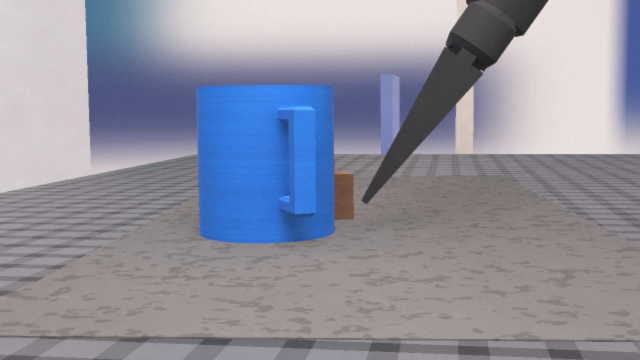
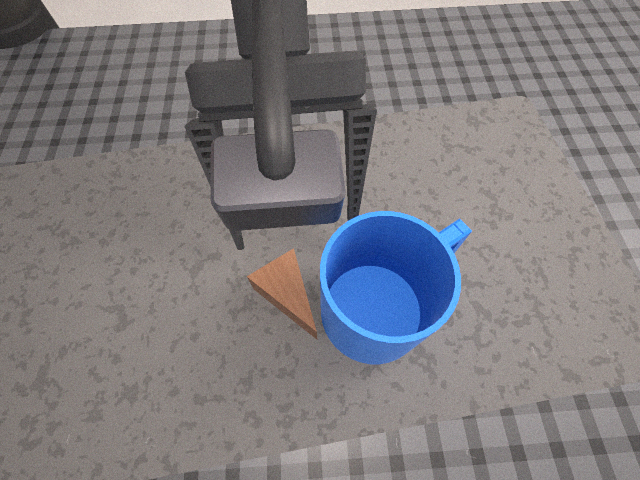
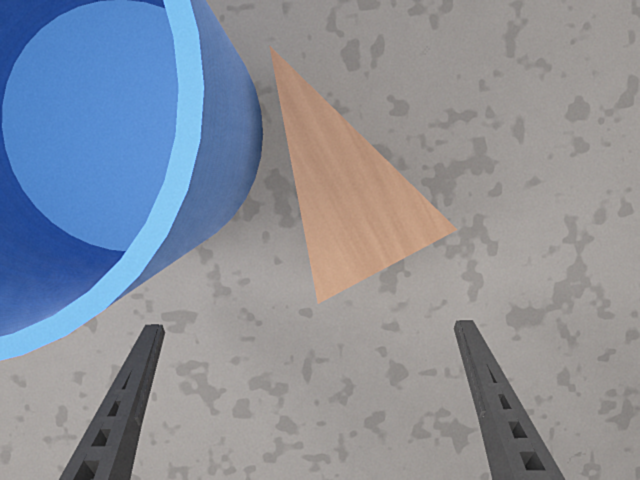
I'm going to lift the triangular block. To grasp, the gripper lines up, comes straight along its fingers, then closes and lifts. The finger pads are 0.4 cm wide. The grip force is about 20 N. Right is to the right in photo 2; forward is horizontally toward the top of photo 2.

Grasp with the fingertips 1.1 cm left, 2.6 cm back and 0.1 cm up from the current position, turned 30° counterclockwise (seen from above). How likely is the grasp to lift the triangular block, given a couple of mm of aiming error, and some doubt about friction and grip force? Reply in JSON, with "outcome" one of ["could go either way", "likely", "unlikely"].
{"outcome": "likely"}
